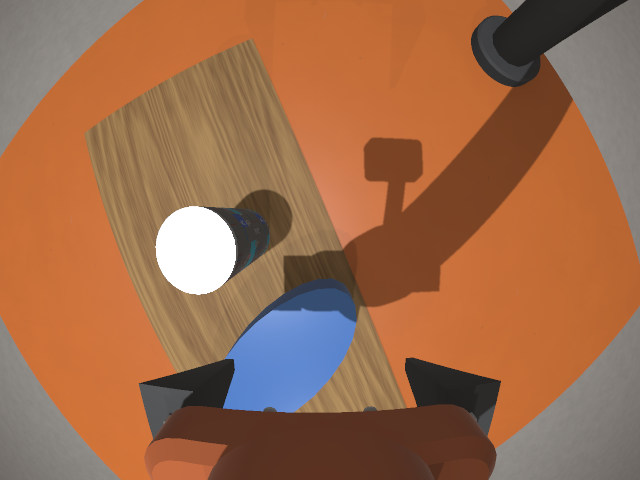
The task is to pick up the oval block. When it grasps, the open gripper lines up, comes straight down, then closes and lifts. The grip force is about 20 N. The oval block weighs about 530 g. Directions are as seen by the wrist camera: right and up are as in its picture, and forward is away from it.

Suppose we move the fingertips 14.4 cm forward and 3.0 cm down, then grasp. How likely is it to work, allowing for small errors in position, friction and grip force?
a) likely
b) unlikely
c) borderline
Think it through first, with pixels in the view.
Open fingertips: (272, 339) and (366, 338)
Their height above the table: 1.7 cm
Way in: a finger hits the oval block at (269, 352).
Answer: b

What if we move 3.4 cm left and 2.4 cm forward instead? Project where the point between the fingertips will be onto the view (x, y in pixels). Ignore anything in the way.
(264, 350)

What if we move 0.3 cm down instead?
(319, 371)

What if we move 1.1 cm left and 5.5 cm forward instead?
(304, 337)

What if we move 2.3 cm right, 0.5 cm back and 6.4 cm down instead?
(358, 463)
